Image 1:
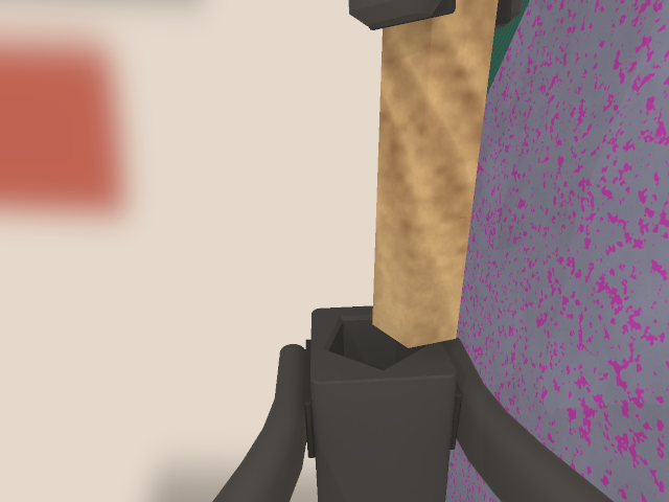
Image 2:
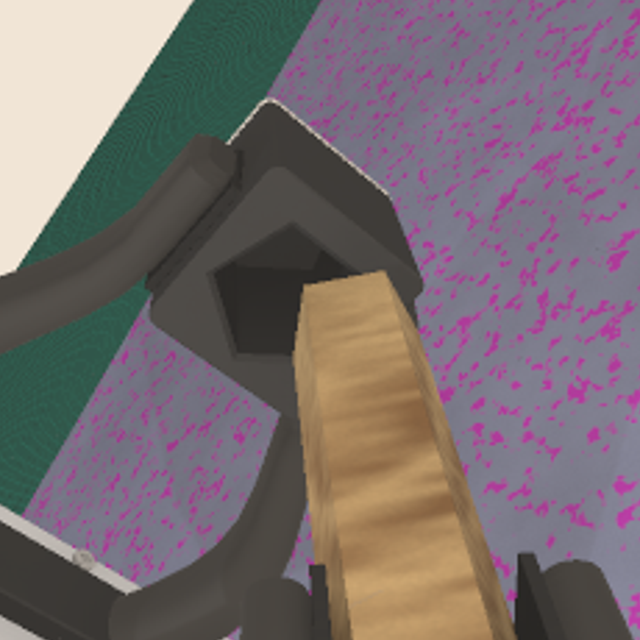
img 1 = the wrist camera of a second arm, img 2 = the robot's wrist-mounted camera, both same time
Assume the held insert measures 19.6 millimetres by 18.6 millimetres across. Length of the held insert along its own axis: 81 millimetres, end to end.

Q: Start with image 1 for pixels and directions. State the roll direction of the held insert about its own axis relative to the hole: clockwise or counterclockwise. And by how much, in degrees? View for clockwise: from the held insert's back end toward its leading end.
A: 21 degrees clockwise
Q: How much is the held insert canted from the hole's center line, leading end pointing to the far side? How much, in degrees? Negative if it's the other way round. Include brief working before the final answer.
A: If it were straight, the held insert would be seen about 60° from end-on
It's seen about 59° from end-on
Its back end leans 60 - 59 = 1° to the near side, so its leading end points to the far side
Answer: 1
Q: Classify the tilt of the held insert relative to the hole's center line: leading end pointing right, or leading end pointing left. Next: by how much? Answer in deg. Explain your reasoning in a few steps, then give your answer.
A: Leading end at (414, 324)
50 mm back along its center line: (432, 105)
If it were straight, that would be at (424, 105)
The difference has a component of 7.3 px right
At about 5.16 px/mm, that's 7.3 / 5.16 = 1.4 mm
Its back end leans asin(1.4 / 50) = 2° that way, so its leading end points left
Answer: 2 degrees left
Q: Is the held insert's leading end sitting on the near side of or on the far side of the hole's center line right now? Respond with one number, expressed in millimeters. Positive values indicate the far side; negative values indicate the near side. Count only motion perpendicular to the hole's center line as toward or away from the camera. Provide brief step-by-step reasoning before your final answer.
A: Image 1: leading end at (414, 324), hole at (374, 336)
Image 2: leading end at (352, 327), hole at (287, 301)
Let g be the gap along the axis, d the offset away from image 1's camera, and s the offset to the right in image 1
s ≈ 9.3 mm
In image 1 it looks 3.2 mm out along the axis: 0.85 g + 0.53 d - 0.03 s = 3.2
In image 2 it looks 9.5 mm across the axis (right is positive): 0.84 d + 0.54 s = 9.5
Solving: g = 0.8 mm, d = 5.3 mm
Answer: 5.3
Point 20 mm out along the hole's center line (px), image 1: (375, 257)
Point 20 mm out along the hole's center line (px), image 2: (294, 363)
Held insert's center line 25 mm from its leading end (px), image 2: (371, 415)
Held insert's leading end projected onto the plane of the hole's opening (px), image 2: (352, 324)
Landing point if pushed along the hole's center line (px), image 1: (414, 327)
